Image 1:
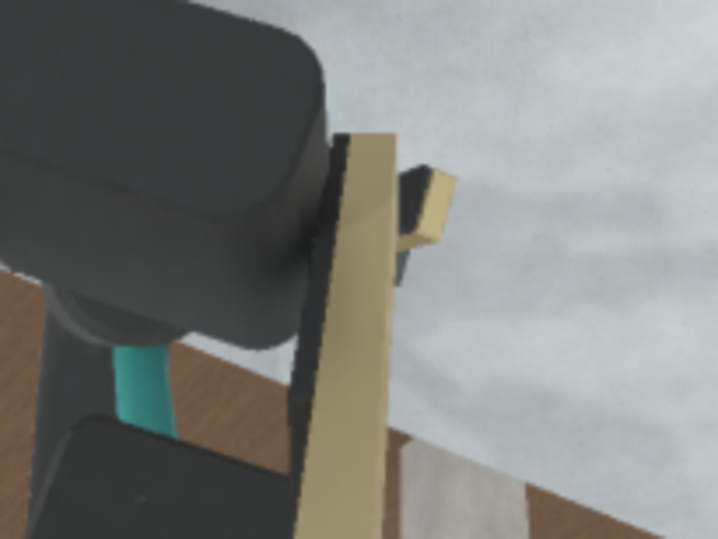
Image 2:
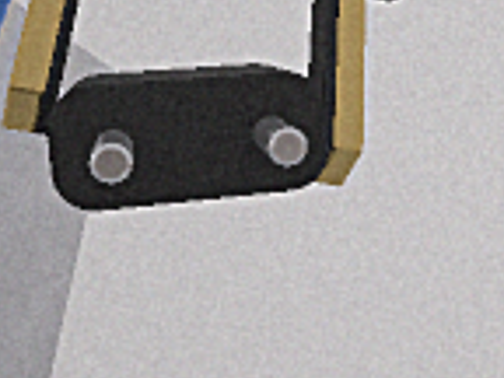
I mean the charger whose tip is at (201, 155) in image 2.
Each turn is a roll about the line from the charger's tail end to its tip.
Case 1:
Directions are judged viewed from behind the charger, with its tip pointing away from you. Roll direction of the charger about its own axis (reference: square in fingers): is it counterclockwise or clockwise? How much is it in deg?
Clockwise, 16 deg
